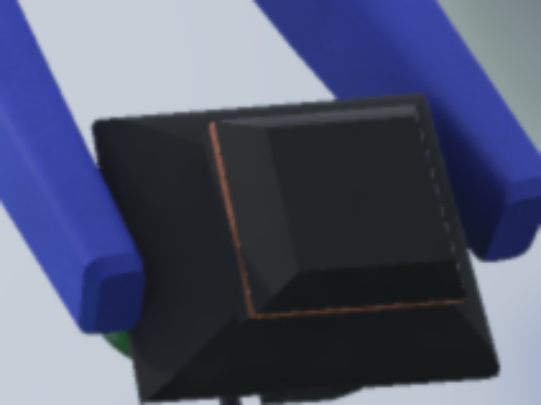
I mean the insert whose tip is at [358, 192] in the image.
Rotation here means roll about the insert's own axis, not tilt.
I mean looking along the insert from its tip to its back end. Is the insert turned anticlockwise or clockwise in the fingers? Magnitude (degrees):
clockwise, 6 degrees

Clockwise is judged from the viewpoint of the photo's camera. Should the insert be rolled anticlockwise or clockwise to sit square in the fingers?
anticlockwise

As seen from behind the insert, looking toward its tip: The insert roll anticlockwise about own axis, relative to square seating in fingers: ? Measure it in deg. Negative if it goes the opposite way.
6

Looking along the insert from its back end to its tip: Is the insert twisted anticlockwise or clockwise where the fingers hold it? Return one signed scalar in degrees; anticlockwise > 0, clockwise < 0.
6
